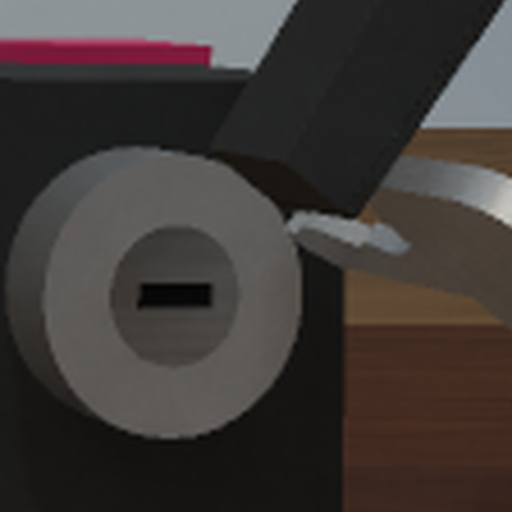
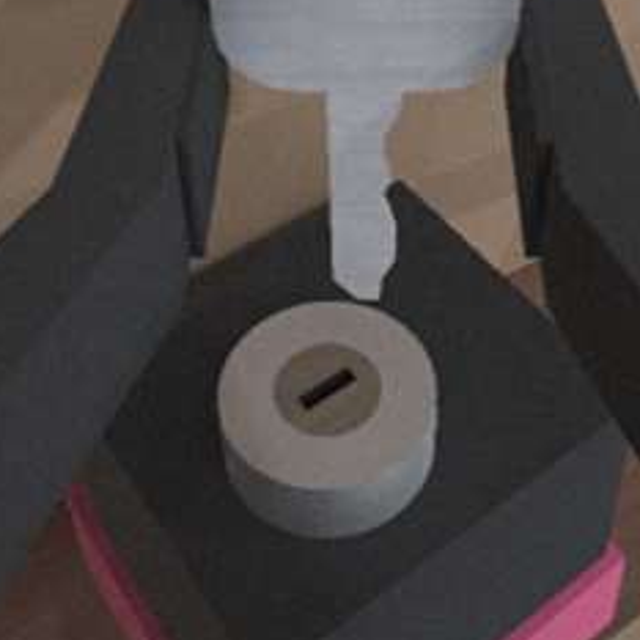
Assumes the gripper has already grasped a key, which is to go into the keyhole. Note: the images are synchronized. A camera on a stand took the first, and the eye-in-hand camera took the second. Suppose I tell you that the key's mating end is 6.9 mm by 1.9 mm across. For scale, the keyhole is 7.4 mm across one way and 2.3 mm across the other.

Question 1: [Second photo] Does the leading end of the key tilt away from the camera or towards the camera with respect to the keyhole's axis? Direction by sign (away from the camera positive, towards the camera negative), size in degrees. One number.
0.0

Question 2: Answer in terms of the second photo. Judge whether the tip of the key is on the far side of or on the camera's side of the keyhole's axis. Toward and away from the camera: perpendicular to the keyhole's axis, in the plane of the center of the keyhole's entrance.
Camera's side

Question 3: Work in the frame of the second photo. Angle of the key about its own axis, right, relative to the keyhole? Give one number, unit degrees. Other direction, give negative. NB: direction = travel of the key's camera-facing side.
-37.1
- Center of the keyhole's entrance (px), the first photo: [175, 296]
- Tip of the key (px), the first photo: [298, 229]
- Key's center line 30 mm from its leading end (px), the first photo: [473, 266]
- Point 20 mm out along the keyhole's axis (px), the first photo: [267, 323]
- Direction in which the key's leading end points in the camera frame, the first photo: [-0.33, 0.05, 0.94]
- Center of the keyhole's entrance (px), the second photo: [327, 388]
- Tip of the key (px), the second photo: [368, 291]
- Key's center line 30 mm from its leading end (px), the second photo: [366, 64]
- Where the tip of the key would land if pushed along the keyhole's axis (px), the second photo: [370, 440]
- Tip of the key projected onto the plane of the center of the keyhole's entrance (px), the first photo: [176, 202]
